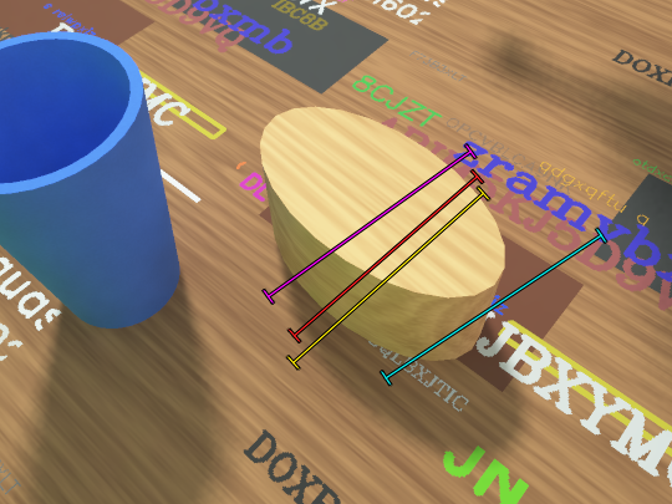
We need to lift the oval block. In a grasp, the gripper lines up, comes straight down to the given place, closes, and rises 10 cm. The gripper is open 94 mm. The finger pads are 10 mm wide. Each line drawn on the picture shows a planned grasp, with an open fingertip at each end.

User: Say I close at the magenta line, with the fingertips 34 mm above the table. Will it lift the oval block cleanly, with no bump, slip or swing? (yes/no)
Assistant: yes
